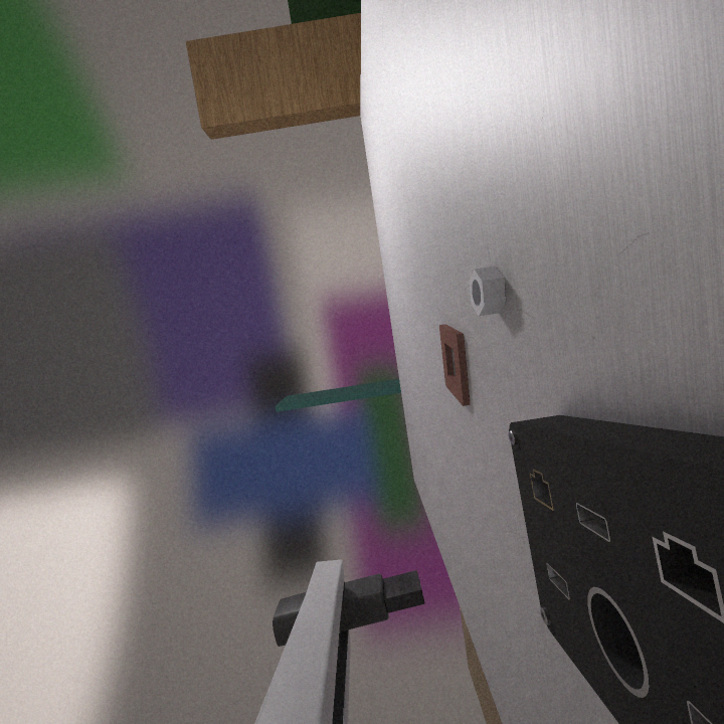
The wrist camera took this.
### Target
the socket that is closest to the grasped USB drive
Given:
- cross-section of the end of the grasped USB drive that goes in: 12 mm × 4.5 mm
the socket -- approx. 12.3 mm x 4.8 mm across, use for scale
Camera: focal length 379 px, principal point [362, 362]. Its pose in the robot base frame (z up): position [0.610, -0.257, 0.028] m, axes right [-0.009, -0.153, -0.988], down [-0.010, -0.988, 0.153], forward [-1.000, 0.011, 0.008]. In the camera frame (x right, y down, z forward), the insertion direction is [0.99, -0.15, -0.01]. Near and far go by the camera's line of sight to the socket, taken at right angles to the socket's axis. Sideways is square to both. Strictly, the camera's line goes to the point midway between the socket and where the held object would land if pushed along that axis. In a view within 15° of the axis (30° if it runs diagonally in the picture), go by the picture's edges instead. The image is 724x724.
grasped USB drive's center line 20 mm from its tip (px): [361, 601]
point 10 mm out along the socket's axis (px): [526, 585]
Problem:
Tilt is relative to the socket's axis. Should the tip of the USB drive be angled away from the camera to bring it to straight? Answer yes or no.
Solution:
yes
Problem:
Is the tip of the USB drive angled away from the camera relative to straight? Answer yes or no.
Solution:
no
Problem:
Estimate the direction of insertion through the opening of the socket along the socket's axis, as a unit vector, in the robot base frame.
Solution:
[0.00, 0.00, -1.00]
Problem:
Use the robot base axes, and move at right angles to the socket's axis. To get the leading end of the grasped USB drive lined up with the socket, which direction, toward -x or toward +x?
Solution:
+x
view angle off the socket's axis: 71°
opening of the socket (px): [557, 580]
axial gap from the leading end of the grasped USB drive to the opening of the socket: 43.0 mm
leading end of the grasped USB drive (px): [420, 586]
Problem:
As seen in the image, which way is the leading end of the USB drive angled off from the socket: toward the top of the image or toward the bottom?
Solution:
top
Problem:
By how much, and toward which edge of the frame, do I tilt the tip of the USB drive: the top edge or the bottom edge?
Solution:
5° toward the bottom edge
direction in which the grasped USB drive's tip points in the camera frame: [0.97, -0.25, -0.02]
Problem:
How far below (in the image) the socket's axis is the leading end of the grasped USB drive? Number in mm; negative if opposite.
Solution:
-4.0
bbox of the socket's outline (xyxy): [547, 563, 569, 598]
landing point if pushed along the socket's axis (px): [552, 566]
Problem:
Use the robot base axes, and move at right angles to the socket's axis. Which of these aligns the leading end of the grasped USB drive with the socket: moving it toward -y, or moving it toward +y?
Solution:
-y
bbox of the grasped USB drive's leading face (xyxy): [416, 569, 425, 604]
